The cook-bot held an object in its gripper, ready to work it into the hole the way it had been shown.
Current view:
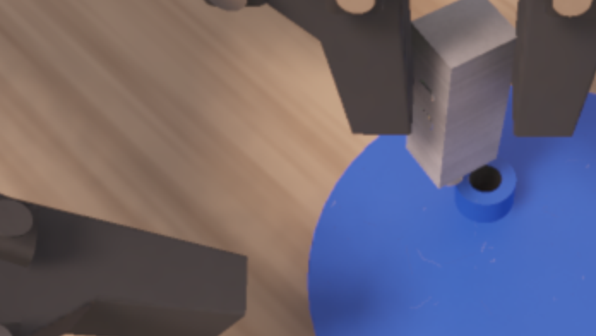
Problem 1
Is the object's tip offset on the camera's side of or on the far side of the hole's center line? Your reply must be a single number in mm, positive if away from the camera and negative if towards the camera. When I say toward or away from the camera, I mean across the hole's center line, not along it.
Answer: 0

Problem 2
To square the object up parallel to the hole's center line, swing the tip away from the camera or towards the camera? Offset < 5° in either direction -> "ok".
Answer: ok

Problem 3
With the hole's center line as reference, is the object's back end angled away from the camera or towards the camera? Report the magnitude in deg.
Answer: 1° away

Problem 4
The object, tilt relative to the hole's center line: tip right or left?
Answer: Left

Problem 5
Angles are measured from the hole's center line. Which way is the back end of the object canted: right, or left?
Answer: It's canted right.
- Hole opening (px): (485, 178)
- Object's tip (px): (448, 174)
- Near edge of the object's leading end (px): (448, 186)
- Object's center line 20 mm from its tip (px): (457, 103)
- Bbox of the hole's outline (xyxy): [468, 164, 502, 192]
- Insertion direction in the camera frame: [-0.01, 0.44, 0.90]
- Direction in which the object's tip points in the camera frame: [-0.09, 0.44, 0.89]
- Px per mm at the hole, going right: 5.3
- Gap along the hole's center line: 2 mm
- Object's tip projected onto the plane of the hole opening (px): (448, 179)
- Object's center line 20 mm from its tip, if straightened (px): (447, 104)
